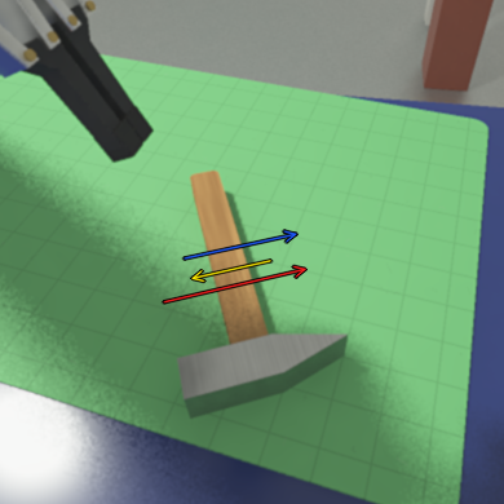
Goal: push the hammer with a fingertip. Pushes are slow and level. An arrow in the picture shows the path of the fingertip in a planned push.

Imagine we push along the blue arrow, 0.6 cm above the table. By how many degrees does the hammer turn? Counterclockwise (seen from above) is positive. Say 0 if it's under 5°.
-37
